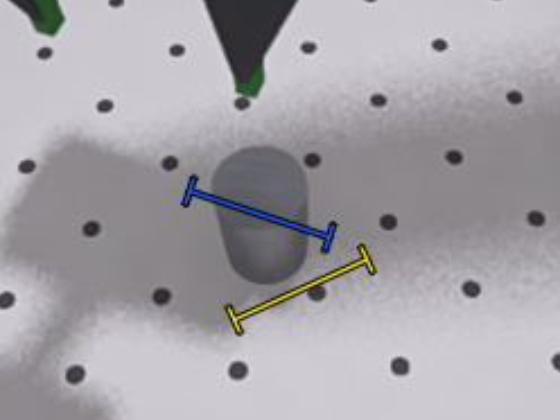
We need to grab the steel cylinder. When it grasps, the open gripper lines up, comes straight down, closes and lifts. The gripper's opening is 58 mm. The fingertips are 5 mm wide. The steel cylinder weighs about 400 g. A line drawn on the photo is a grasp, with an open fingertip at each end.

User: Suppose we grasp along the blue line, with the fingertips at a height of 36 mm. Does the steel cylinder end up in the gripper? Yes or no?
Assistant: Yes
